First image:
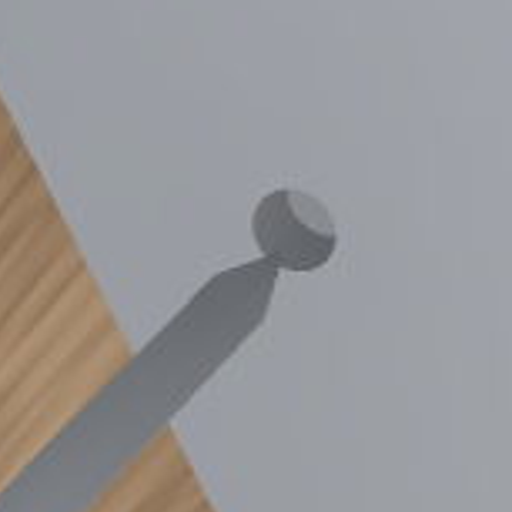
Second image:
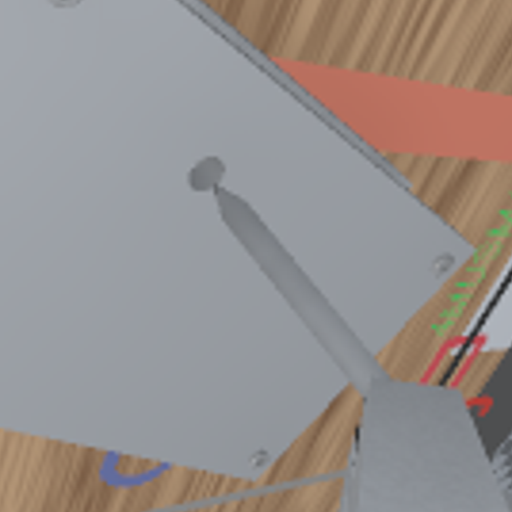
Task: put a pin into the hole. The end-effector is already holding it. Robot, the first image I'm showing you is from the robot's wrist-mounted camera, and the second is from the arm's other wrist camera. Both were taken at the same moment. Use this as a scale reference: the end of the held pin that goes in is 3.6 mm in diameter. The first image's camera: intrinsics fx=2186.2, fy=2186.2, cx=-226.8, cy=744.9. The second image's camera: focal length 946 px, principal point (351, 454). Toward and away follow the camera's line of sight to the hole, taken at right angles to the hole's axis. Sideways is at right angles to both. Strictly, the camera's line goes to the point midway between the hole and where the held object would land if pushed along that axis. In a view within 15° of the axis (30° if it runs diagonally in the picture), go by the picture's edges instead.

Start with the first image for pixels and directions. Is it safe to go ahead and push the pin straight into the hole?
Yes. It's lined up and straight, so slide it straight in.
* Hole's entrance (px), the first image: (293, 230)
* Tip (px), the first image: (278, 257)
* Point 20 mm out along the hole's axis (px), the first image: (129, 400)
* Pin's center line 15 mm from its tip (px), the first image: (155, 384)
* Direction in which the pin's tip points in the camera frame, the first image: [0.56, -0.57, 0.59]
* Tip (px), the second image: (214, 185)
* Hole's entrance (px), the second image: (206, 174)
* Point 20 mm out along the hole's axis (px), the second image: (288, 275)
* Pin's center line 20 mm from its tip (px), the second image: (297, 289)
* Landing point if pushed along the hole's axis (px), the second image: (204, 173)
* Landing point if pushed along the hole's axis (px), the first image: (297, 236)
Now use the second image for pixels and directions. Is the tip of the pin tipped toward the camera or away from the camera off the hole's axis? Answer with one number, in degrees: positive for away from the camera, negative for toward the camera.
0
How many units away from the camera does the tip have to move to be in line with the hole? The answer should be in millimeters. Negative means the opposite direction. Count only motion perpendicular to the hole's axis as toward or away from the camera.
0
